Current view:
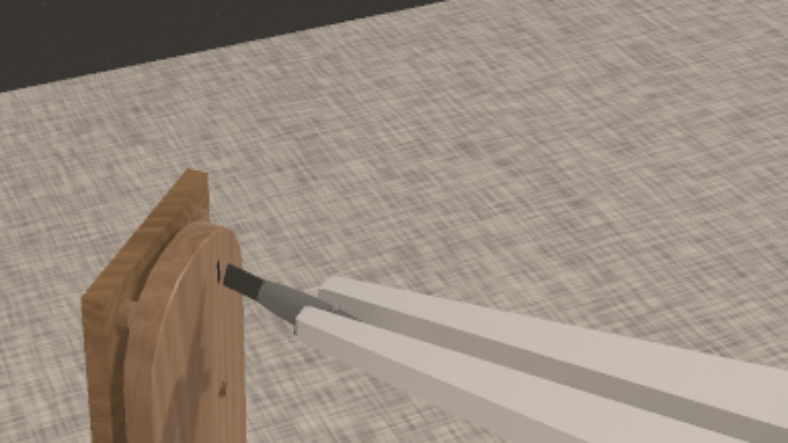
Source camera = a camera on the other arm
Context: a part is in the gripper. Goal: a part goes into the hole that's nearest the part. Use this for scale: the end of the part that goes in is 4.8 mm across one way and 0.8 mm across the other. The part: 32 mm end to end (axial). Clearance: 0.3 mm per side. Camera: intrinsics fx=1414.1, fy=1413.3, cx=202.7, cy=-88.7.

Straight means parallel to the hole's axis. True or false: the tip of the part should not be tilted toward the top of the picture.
True

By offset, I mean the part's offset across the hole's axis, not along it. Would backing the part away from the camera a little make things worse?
No

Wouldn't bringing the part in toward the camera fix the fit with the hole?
No

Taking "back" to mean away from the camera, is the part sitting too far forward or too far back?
too far forward
